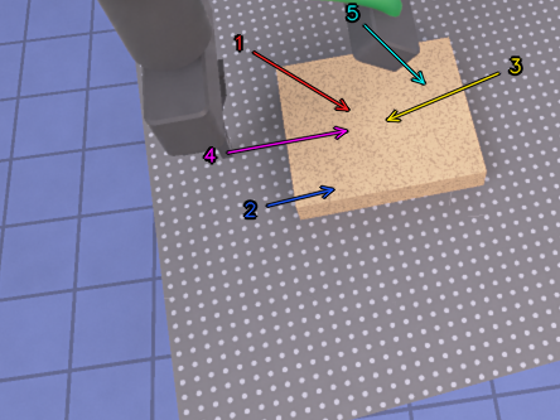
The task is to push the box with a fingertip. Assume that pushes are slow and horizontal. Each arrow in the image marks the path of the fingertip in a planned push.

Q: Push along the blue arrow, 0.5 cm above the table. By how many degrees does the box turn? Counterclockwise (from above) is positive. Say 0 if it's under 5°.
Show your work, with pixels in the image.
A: The push goes from (267, 205) to (332, 189).
In the image, it goes mostly right.
The center of mass is at (377, 125).
The push's line passes below the center of mass.
Pushing right, below the center of mass, turns it counterclockwise.
Answer: 9
